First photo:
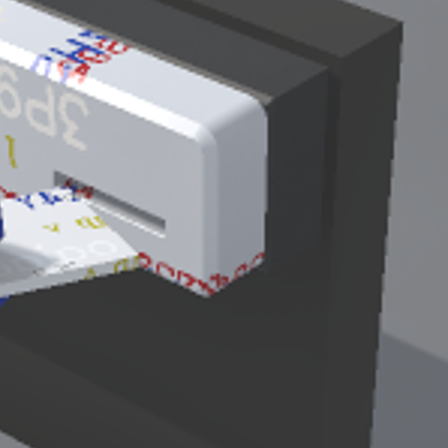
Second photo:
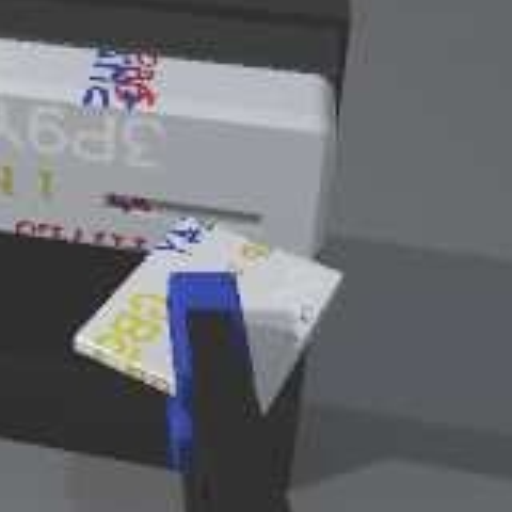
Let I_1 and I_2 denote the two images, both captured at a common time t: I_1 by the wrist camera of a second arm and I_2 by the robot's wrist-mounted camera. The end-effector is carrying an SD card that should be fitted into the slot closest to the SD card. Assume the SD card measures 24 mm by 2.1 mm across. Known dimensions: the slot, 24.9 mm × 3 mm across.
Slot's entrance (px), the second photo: (182, 212)
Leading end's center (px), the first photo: (103, 226)
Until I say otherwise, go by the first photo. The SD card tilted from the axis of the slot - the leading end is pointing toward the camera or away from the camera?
Toward
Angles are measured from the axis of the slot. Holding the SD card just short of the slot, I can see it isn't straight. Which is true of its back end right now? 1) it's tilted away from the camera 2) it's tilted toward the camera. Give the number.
1
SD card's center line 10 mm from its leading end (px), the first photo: (45, 237)
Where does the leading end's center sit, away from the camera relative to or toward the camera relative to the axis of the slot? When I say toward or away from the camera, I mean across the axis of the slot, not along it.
Toward
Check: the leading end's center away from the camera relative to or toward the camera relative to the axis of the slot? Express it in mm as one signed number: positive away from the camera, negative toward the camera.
-14
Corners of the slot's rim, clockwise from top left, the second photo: (105, 194), (261, 215), (259, 230), (105, 209)
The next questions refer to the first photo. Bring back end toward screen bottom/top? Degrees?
Toward screen bottom, 16.7°
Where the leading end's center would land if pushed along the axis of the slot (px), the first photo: (164, 190)
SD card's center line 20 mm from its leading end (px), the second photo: (202, 326)
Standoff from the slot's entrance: 14 mm
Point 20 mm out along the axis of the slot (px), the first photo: (23, 252)
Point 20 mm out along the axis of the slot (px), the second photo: (167, 300)
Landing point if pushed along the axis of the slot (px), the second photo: (265, 187)
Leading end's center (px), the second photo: (261, 248)
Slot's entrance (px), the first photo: (107, 203)
